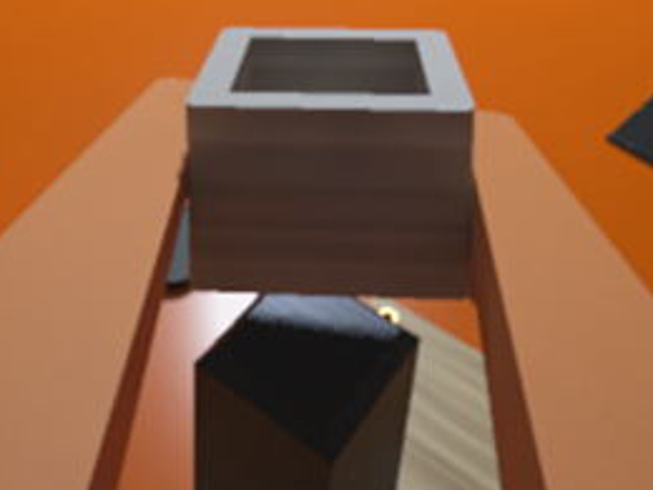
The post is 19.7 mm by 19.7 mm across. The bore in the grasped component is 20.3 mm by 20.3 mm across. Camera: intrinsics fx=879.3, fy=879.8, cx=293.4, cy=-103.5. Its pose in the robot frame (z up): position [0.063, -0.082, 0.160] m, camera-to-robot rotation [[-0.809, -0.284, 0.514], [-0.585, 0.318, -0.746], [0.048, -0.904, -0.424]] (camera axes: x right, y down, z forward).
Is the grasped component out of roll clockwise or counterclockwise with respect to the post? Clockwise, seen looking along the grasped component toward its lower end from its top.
counterclockwise
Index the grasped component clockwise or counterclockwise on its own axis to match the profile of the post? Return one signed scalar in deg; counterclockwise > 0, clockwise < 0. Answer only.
-32
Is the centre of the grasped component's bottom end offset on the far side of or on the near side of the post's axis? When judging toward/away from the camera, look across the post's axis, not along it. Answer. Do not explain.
far side
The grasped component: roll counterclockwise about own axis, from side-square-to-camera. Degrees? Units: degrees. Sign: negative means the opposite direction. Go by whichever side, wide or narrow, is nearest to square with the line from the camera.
-1
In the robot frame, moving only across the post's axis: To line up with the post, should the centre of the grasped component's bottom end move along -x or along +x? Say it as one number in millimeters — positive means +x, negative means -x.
0
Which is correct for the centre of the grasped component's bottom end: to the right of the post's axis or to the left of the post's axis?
right
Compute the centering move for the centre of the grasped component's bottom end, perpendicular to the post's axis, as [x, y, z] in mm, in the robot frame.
[0.2, 2.2, 0.0]
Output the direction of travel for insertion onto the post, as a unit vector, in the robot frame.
[0.00, 0.00, -1.00]
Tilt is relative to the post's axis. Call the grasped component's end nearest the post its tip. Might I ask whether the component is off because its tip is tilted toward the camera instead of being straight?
Yes
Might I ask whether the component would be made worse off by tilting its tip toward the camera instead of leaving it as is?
Yes
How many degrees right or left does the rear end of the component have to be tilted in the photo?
5° right.
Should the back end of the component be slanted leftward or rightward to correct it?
It should be slanted rightward.
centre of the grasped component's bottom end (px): (330, 228)
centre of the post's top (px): (310, 338)
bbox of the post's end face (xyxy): [217, 264, 400, 428]
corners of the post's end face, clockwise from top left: (295, 264), (400, 328), (328, 428), (217, 348)
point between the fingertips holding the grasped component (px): (332, 107)
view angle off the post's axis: 38 degrees
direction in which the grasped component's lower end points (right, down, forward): [0.00, 0.99, 0.12]
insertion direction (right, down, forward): [-0.05, 0.90, 0.42]
